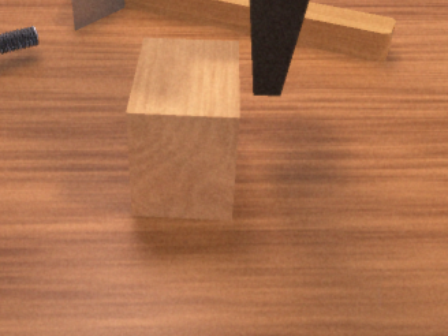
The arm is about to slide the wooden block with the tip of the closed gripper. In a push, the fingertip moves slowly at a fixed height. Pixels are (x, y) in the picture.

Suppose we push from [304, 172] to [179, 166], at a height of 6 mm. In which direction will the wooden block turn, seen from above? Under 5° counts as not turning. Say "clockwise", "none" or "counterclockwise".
none
